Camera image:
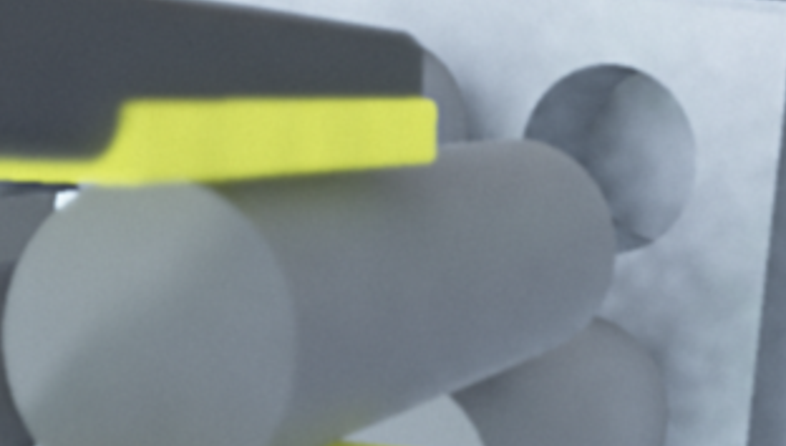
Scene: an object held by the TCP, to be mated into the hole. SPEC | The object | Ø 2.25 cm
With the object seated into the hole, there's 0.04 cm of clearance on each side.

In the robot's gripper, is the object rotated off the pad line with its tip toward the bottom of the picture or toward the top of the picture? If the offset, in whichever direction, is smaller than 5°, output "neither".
neither

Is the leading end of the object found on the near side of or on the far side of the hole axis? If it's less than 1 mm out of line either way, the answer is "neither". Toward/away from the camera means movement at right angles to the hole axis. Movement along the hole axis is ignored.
near side

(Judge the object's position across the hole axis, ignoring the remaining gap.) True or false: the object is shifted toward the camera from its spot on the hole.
True

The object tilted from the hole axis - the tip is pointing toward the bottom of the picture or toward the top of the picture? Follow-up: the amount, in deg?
up, 1°

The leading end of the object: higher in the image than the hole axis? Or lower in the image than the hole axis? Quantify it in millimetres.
lower, 8 mm

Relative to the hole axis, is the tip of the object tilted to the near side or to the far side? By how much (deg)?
far side, 4°

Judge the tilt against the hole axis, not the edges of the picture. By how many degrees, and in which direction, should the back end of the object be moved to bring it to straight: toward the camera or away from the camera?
4°, away from the camera
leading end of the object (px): [513, 246]
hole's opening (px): [607, 158]
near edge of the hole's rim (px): [696, 146]
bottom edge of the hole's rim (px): [618, 254]
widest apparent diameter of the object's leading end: 217 px
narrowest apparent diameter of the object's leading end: 200 px
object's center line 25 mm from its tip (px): [411, 272]
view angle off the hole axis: 23°
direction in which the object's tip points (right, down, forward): [0.26, 0.03, 0.96]
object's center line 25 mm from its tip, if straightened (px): [393, 267]
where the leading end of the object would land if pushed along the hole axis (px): [626, 226]
